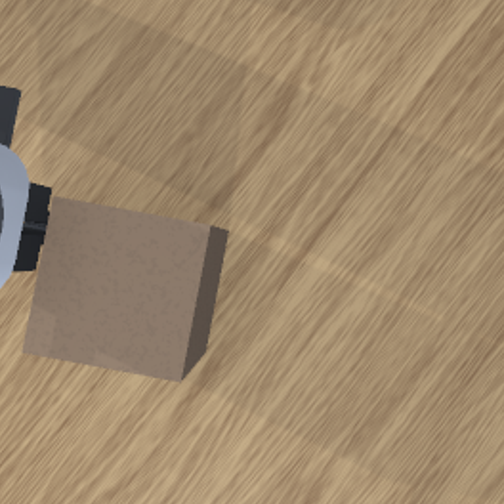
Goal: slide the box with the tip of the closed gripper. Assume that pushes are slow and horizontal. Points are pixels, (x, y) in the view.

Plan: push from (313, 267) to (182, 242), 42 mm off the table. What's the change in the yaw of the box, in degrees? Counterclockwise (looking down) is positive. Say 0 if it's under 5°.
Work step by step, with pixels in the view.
In the view, it goes mostly left.
The center of mass is at (139, 283).
The push's line passes above the center of mass.
Pushing left, above the center of mass, turns it counterclockwise.
Answer: 12
